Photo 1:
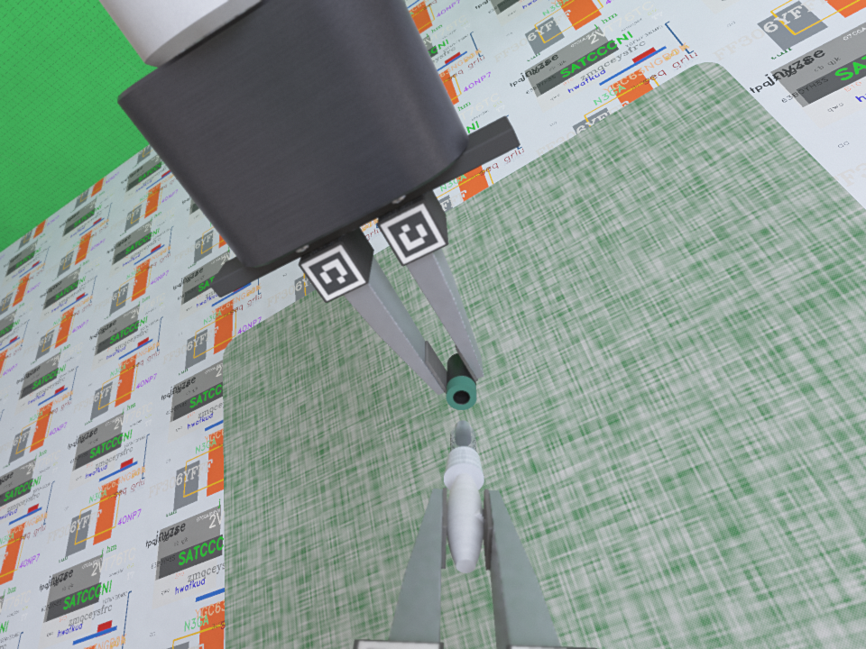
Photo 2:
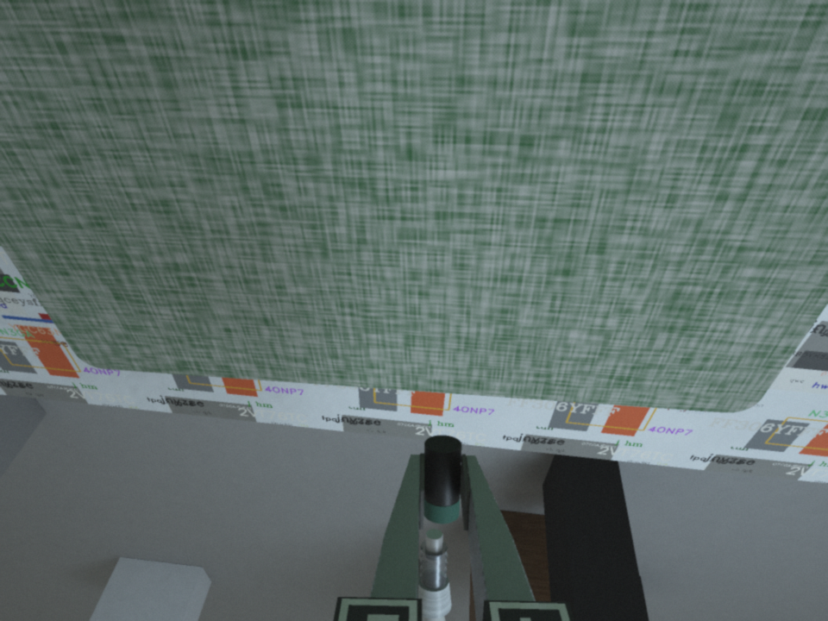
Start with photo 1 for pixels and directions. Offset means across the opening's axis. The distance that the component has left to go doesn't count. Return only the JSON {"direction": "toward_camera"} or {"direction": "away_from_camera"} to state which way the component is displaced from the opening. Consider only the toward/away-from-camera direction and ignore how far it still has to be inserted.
{"direction": "away_from_camera"}

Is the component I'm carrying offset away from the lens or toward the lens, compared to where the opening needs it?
It's offset away from the lens.

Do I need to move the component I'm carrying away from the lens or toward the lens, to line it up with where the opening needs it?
I need to move it toward the lens.
